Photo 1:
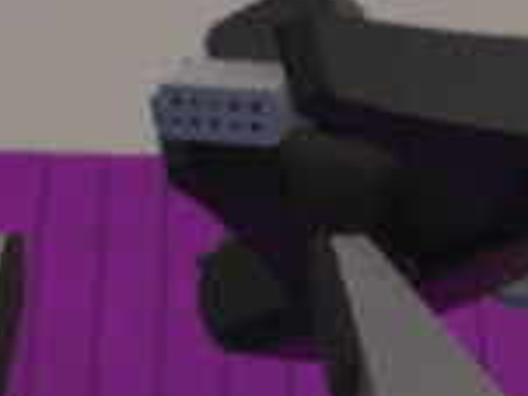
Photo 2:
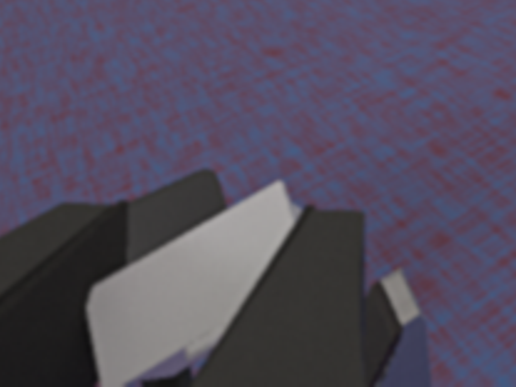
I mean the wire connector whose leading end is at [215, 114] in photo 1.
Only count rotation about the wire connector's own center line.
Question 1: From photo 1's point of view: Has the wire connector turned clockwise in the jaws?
Yes

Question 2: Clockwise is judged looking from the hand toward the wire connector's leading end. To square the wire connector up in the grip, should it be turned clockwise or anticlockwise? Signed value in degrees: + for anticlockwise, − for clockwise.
-32
